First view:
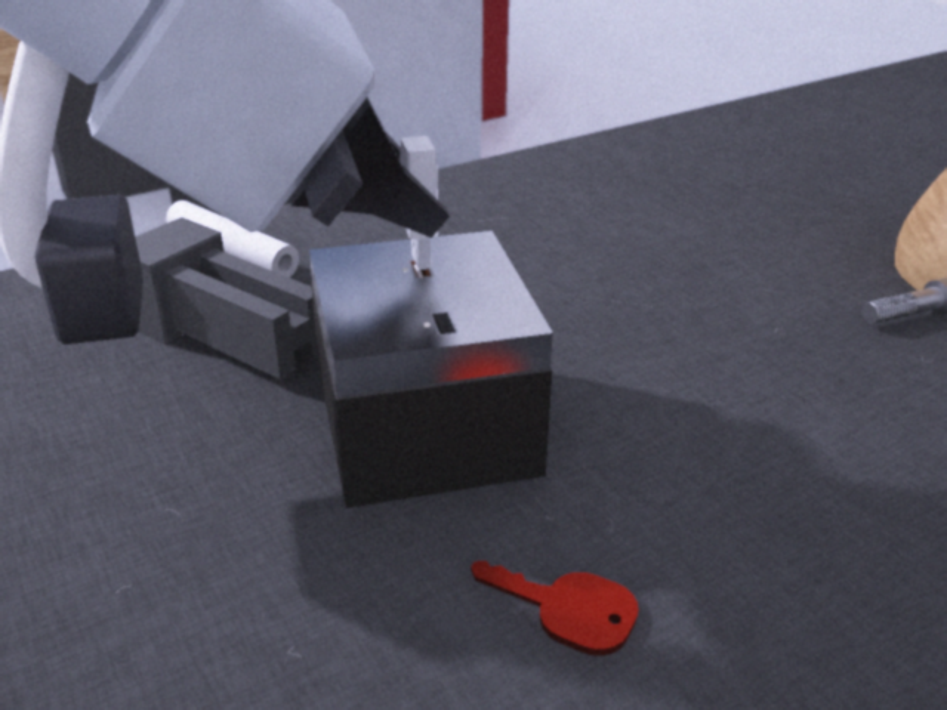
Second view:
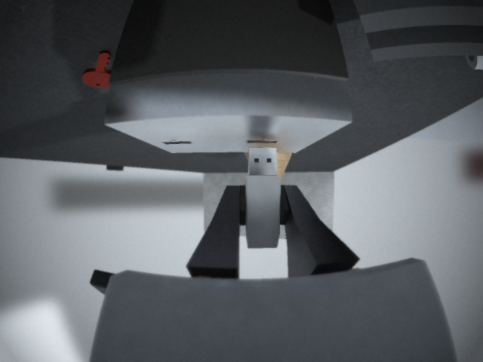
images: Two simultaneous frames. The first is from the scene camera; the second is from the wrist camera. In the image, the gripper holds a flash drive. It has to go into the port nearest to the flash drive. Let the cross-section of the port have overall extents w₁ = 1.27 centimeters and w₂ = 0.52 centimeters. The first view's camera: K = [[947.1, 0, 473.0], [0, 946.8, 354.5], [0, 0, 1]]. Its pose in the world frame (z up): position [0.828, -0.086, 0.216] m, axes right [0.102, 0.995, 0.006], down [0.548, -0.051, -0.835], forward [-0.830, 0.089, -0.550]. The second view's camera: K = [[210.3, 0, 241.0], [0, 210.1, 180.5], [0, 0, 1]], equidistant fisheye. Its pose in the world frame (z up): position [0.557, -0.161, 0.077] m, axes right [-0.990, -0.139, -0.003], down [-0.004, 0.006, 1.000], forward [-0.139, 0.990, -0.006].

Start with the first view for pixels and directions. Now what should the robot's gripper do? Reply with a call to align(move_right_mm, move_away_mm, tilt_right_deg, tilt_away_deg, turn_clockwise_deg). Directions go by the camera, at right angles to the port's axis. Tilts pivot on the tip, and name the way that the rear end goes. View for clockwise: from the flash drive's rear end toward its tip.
align(-0.3, -0.1, 0, 0, 0)
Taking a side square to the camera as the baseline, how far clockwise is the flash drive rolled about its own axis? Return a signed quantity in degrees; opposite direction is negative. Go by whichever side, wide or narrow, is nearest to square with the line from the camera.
-10
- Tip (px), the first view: [421, 261]
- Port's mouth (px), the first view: [420, 268]
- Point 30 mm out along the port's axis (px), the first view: [418, 188]
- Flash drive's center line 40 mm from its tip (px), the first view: [418, 151]
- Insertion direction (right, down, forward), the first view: [-0.01, 0.84, 0.55]
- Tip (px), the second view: [262, 147]
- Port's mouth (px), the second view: [262, 141]
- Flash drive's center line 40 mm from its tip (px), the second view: [261, 239]
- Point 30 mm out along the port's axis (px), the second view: [262, 211]
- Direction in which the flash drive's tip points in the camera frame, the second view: [0.00, -1.00, 0.01]
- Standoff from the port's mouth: 2.6 mm
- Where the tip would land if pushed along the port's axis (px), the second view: [262, 142]
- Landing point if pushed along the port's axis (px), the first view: [421, 268]
